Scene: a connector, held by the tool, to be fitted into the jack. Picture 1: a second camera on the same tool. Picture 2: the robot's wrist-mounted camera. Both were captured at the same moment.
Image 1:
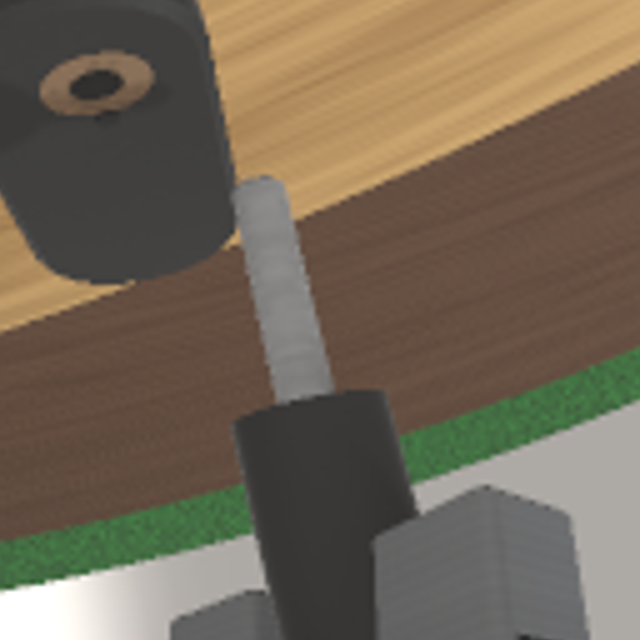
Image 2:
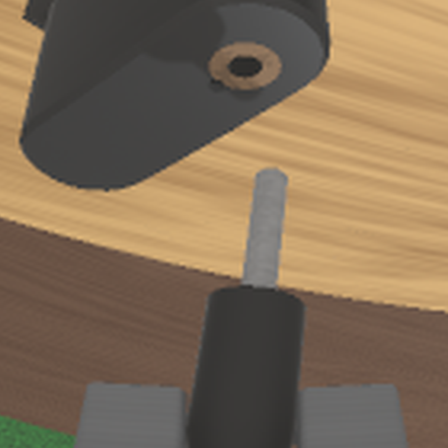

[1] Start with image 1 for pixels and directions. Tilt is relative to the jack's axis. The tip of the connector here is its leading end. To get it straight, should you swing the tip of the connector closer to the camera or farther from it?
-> farther
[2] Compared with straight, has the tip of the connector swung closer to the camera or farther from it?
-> closer
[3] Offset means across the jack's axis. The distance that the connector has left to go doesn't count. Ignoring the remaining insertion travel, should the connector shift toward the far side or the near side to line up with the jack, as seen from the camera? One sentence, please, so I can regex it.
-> It should shift toward the near side.
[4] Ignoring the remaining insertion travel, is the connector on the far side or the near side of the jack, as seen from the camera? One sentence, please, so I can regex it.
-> It is on the far side.
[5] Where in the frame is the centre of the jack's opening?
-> [96, 85]
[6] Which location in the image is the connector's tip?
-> [257, 183]
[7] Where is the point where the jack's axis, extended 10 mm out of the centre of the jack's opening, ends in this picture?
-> [123, 201]
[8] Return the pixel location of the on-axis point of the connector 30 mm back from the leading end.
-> [350, 574]
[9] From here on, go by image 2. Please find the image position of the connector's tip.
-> [272, 173]
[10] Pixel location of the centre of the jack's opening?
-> [245, 66]
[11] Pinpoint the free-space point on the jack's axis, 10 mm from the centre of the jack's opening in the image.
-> [244, 133]
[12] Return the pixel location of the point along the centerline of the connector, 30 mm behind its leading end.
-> [243, 406]
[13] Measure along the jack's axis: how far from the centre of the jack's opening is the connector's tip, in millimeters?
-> 8.7 mm
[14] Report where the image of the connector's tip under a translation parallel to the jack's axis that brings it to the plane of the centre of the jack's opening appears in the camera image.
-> [270, 117]
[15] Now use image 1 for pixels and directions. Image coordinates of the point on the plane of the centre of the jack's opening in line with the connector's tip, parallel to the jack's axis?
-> [227, 88]
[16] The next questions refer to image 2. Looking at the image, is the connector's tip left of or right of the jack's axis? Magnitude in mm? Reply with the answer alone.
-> Right, 3.1 mm
